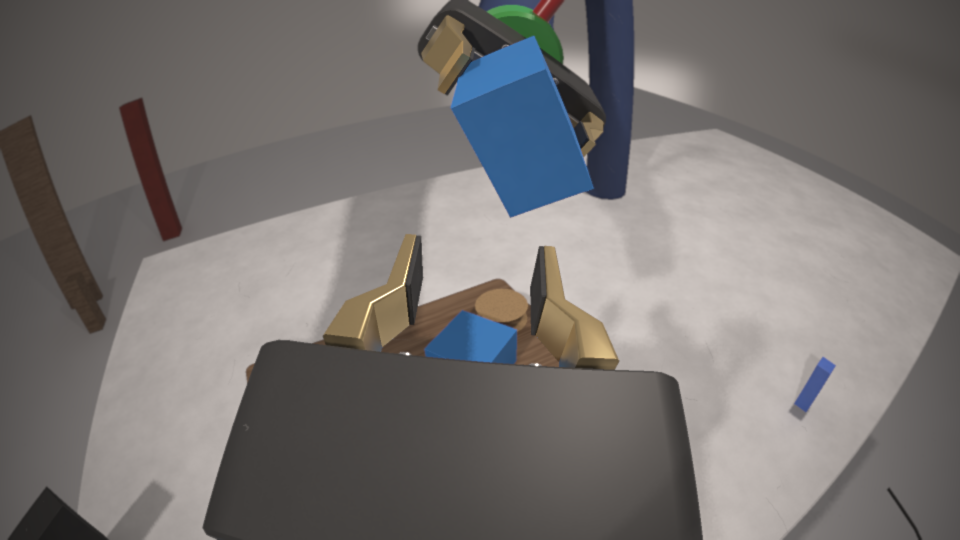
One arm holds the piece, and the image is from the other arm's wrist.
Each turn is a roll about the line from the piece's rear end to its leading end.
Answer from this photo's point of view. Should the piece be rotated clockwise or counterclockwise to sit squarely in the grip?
counterclockwise
